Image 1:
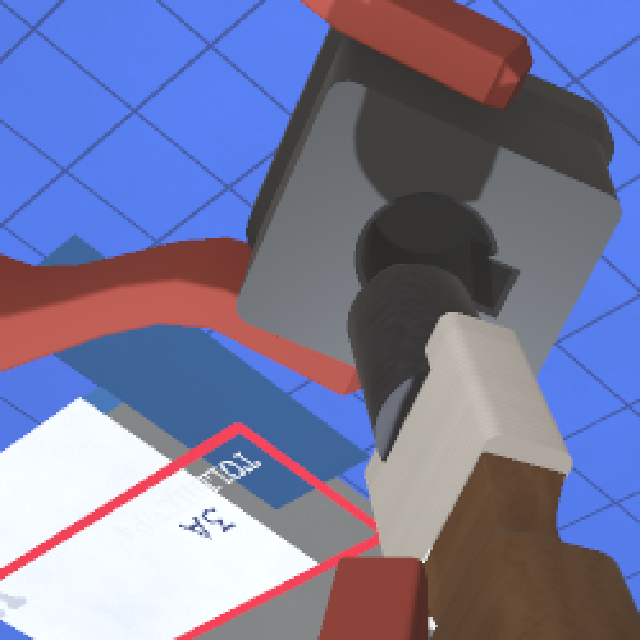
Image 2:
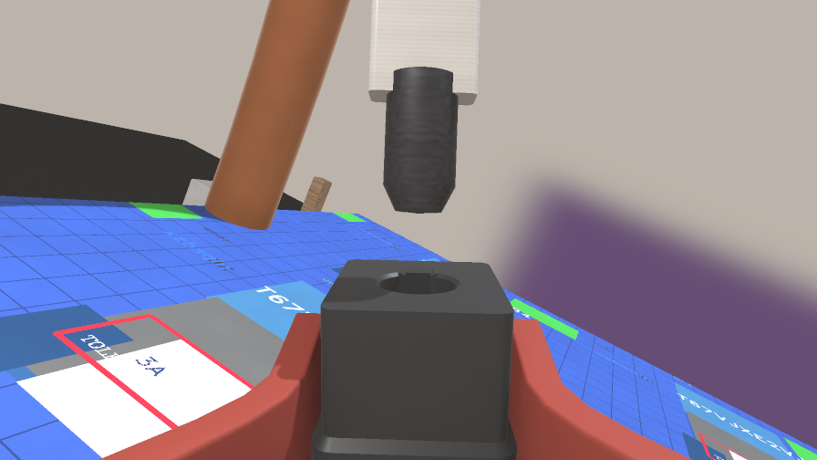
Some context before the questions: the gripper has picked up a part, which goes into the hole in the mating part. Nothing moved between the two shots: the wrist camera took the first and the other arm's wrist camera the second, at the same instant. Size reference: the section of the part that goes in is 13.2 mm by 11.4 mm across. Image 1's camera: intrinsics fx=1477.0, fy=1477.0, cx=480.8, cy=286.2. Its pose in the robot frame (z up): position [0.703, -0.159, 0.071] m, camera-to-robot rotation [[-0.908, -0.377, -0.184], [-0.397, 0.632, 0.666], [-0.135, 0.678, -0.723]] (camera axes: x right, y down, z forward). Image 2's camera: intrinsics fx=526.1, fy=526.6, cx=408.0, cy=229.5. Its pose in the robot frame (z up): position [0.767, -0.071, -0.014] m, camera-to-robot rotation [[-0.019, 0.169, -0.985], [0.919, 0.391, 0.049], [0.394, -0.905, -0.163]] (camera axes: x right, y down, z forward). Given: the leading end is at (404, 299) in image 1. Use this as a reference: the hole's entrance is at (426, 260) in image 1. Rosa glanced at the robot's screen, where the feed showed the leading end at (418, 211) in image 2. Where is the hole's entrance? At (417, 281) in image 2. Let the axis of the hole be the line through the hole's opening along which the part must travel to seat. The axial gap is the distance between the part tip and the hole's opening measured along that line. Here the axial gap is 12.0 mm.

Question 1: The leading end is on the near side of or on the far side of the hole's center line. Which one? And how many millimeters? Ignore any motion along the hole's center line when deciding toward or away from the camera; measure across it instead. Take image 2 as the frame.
near side, 2.2 mm

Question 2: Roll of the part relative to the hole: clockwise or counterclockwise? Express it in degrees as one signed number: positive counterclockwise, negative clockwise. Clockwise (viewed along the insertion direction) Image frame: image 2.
0

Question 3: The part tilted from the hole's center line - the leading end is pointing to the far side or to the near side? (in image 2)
near side
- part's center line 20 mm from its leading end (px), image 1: (444, 421)
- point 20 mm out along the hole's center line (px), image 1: (424, 348)
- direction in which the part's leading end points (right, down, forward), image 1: [-0.20, -0.47, 0.86]
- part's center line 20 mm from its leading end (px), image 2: (422, 85)
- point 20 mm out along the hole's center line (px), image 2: (420, 159)
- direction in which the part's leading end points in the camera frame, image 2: [-0.04, 1.00, -0.04]
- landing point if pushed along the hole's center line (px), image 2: (416, 285)
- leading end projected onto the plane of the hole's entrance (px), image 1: (407, 250)

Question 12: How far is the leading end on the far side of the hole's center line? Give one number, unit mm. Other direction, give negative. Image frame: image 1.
-0.9

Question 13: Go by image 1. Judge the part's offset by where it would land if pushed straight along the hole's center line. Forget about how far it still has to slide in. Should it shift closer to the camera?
No
